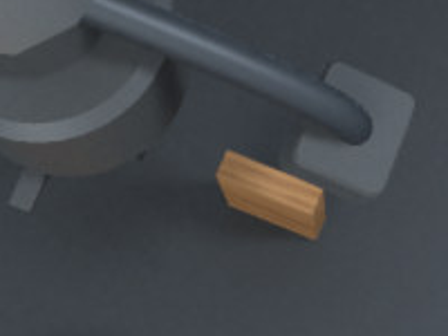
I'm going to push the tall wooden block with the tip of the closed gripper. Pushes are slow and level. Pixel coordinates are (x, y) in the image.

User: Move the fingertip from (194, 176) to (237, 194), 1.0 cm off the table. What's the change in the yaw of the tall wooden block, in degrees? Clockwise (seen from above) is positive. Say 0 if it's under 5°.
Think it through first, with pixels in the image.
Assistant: In the image, it goes mostly right.
The center of mass is at (273, 197). Projected to the push's height, it's at (276, 207).
The push's line passes through the center of mass.
Pushing right, through the center of mass, slides it with almost no turn.
Answer: 0
